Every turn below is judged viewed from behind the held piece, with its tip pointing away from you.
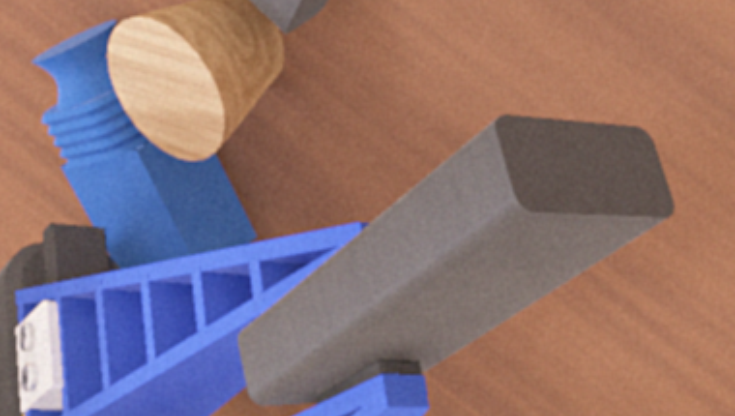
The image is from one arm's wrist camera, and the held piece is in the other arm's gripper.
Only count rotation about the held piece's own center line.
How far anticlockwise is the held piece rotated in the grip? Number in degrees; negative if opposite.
-4
